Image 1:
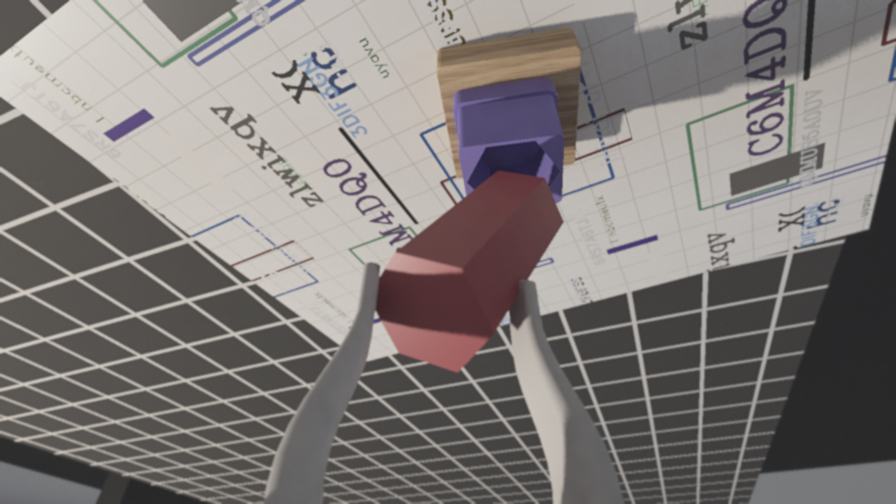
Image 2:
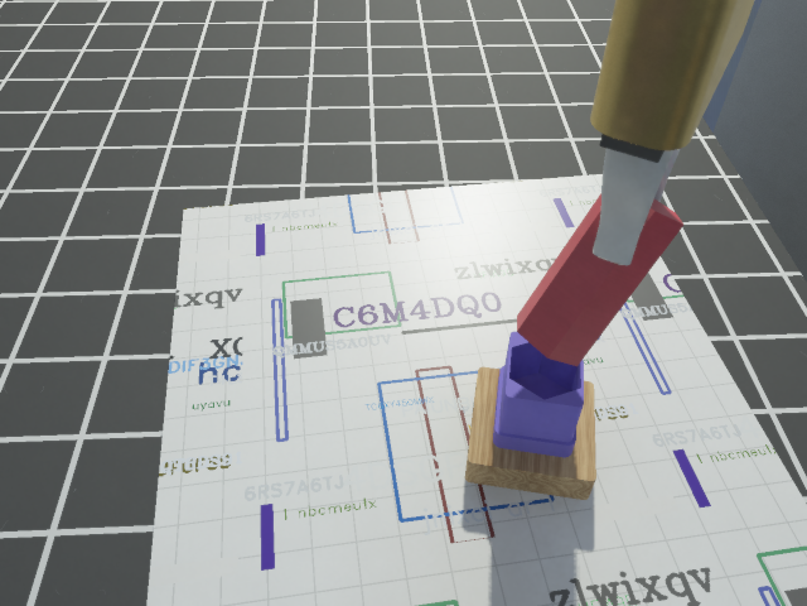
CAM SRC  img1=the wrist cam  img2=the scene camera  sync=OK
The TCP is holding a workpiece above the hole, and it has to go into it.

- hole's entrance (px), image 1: [512, 176]
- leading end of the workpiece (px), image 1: [517, 213]
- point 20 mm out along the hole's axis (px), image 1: [517, 207]
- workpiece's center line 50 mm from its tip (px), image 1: [473, 262]
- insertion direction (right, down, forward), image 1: [0.00, -0.75, 0.66]
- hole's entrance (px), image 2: [545, 367]
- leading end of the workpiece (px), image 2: [546, 340]
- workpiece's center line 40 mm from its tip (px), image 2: [591, 277]
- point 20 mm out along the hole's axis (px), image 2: [551, 342]
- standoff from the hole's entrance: 21.0 mm
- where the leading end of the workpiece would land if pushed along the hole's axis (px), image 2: [540, 366]
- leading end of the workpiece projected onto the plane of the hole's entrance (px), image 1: [513, 181]

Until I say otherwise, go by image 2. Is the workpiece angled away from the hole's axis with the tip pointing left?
yes

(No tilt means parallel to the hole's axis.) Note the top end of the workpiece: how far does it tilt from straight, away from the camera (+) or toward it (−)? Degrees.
27°

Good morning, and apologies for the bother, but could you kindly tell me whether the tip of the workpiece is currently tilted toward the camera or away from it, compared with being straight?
Toward

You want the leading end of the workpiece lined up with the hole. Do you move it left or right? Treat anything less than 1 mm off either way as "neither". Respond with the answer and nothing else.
right

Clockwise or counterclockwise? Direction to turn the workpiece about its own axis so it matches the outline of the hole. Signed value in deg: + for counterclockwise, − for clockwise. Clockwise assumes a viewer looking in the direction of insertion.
5

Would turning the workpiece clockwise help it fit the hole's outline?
No.
